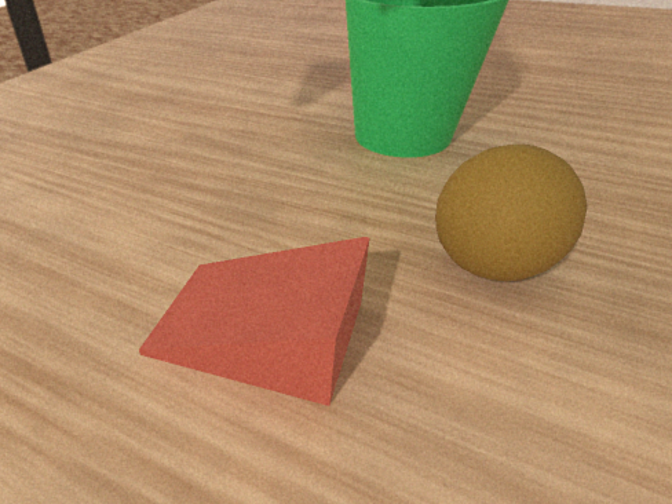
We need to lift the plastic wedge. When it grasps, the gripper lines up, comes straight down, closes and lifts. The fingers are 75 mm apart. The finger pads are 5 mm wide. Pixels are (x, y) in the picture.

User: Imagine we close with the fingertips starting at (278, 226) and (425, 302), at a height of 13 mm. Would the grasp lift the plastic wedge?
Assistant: No.
